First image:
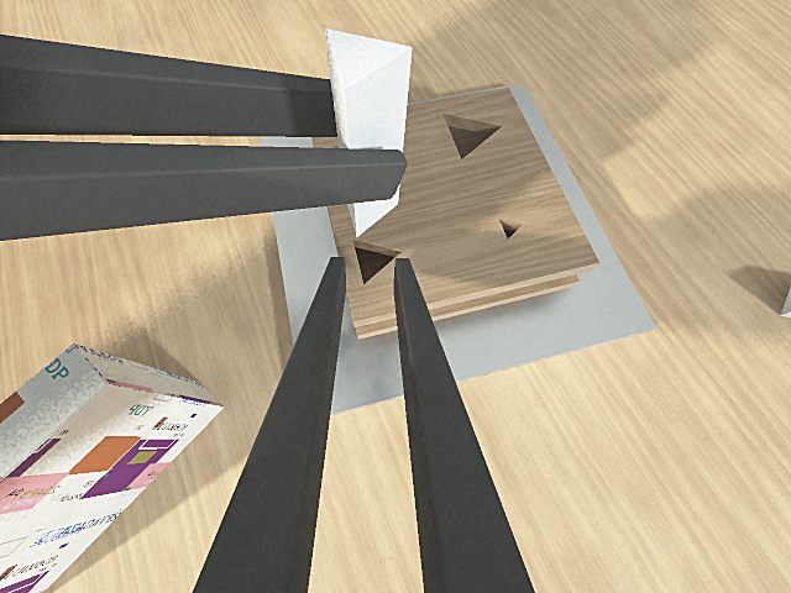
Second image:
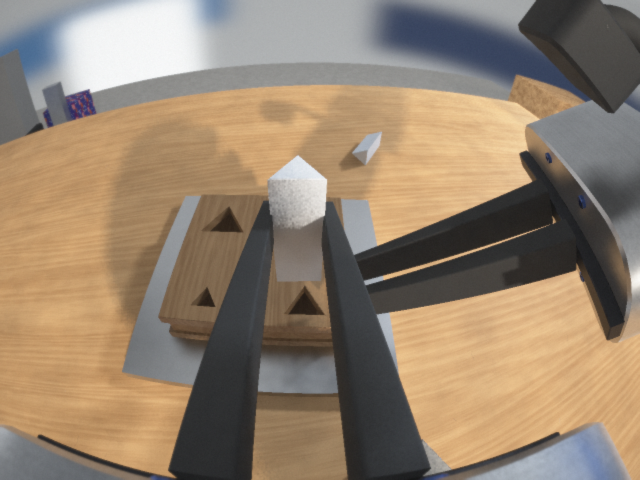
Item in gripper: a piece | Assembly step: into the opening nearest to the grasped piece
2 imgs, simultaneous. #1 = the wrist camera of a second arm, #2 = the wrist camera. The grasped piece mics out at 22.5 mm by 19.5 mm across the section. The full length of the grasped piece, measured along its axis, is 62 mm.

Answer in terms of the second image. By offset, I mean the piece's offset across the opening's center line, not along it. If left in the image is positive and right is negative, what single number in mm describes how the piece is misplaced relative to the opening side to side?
+3.4 mm

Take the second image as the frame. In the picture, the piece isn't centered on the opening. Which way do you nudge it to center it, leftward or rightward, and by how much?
Rightward, 3.4 mm

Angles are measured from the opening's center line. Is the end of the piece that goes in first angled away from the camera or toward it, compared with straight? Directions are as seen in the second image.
toward
